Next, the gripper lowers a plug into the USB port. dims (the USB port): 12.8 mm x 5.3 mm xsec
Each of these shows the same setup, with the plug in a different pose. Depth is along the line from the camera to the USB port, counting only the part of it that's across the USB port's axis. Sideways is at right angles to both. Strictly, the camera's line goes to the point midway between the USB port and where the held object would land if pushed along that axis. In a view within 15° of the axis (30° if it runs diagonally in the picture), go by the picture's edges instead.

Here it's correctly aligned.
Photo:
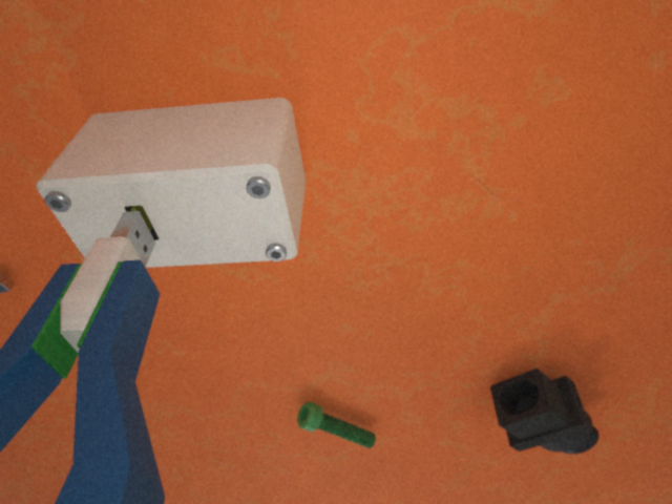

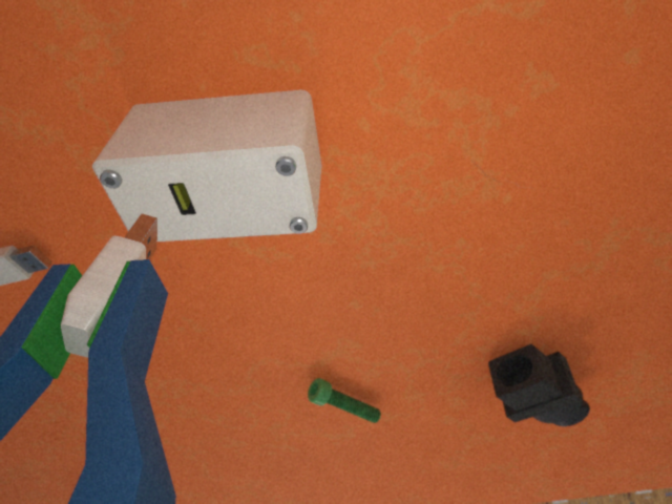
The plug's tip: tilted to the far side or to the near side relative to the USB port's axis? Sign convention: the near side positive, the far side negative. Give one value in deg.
0

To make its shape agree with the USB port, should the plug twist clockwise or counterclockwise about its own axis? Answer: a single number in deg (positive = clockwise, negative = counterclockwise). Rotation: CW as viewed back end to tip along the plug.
-22

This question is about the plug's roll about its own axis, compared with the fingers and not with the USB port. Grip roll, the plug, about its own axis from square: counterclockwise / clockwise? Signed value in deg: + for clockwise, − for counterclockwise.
22
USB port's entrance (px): [182, 199]

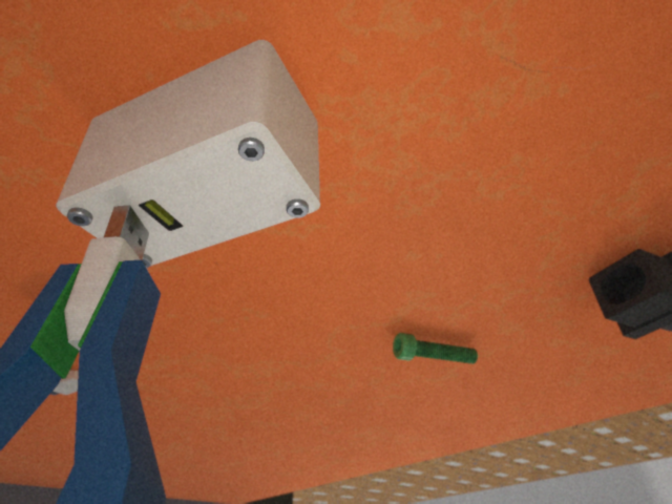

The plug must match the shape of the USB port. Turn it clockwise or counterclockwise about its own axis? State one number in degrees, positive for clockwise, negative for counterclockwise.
-18

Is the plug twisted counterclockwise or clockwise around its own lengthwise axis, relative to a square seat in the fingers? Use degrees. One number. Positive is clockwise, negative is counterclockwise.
0
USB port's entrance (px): [161, 215]

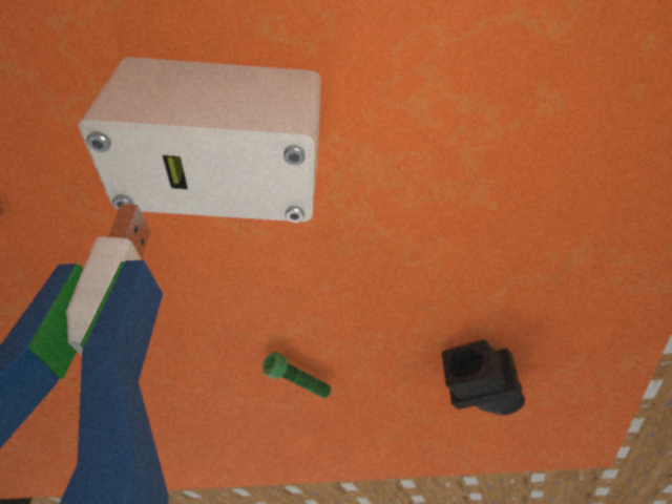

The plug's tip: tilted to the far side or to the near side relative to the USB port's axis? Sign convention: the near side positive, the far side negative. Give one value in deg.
5

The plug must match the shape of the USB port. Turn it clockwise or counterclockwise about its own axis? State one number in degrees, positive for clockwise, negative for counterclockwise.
1

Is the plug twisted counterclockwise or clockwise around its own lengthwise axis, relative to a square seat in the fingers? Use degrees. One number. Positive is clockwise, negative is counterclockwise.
9
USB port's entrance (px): [175, 172]

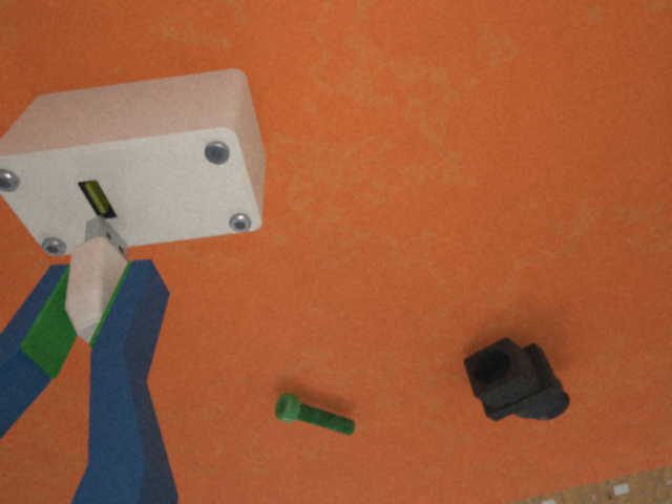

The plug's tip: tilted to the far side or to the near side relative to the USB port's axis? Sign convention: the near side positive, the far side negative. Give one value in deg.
-10

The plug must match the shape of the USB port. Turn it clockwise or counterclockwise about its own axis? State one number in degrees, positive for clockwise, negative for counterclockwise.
10

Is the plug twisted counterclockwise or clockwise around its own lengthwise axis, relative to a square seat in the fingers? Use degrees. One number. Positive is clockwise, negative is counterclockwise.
-10
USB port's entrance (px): [98, 200]

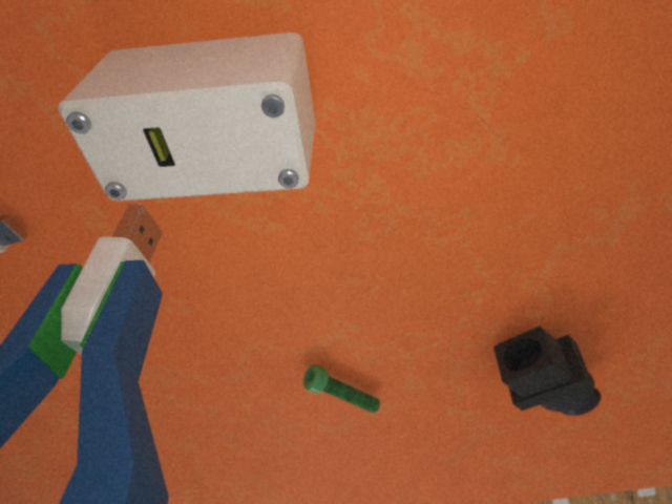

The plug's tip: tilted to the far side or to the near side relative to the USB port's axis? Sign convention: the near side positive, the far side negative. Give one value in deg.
13

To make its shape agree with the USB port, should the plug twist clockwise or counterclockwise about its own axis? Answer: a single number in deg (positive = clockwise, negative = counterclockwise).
0

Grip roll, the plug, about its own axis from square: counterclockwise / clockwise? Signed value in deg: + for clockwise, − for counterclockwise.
-1
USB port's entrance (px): [159, 147]

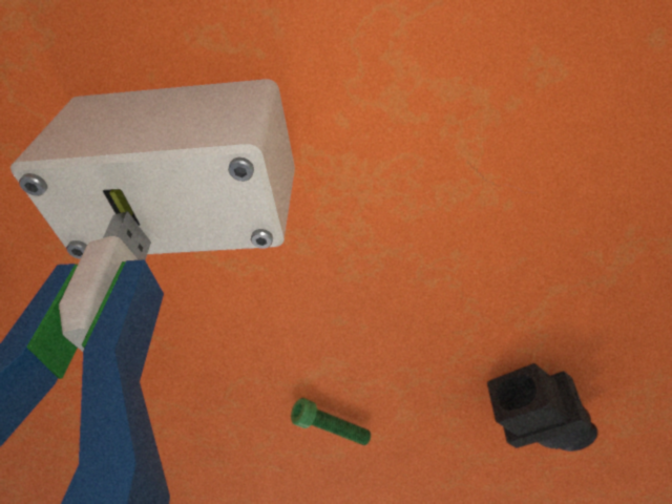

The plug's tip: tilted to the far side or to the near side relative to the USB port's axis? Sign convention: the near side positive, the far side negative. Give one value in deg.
-4

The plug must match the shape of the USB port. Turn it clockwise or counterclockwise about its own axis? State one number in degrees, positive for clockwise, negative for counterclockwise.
9

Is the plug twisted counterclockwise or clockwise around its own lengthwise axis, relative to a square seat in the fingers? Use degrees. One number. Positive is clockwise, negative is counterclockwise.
-9
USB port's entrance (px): [122, 208]

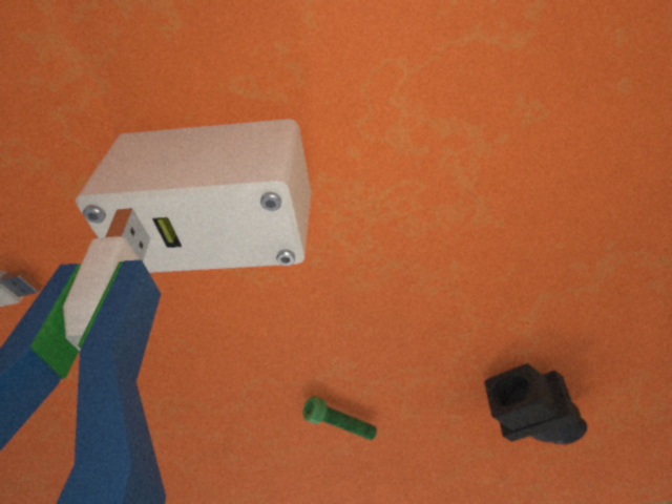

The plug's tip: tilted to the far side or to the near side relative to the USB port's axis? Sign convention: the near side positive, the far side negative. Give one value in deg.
2

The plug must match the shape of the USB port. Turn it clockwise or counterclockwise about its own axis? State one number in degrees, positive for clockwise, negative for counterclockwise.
0

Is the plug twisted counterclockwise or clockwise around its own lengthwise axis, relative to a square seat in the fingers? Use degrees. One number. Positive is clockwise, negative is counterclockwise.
0
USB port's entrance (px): [167, 232]
